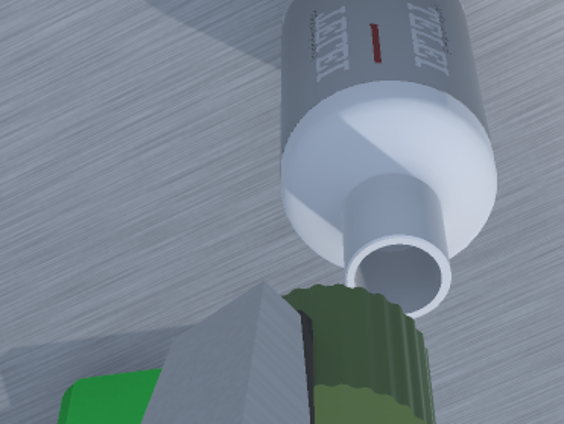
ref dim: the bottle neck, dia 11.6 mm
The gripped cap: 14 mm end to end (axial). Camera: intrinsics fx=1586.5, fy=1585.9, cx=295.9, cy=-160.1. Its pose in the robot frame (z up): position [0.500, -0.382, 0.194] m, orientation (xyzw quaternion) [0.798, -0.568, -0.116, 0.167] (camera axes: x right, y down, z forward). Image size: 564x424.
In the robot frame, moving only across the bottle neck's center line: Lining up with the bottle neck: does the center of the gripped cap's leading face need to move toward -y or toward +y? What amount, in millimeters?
8 mm -y
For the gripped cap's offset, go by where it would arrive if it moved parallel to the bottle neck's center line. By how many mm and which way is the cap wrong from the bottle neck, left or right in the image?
8 mm left
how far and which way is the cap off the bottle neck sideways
8 mm left
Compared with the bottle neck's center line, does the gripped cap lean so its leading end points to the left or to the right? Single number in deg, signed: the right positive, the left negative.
0
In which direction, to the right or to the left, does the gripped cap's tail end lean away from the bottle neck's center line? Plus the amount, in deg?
0°
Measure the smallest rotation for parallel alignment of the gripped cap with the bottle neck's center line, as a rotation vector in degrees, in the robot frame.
[0, 0, 0]
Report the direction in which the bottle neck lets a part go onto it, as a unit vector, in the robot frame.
[0.00, 0.00, -1.00]
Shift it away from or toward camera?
Away
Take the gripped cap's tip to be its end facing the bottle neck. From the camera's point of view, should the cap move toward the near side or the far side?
Toward the far side.
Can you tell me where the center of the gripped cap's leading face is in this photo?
(330, 362)
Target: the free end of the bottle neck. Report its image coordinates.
(398, 279)
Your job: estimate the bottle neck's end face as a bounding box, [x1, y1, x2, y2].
[345, 236, 451, 322]
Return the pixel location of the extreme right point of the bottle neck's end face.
(451, 276)
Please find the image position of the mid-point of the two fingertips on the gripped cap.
(332, 409)
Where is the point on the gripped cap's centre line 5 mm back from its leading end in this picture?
(331, 399)
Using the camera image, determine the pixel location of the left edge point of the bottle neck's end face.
(344, 282)
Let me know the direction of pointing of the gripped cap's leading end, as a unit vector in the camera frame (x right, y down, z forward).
[0.00, -0.40, 0.92]
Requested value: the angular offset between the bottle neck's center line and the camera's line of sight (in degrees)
39
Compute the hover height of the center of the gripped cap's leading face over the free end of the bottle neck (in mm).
16
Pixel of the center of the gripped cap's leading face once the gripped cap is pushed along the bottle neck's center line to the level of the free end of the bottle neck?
(326, 259)
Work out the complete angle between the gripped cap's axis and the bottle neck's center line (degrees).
0
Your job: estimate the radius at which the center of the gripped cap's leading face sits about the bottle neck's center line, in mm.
8
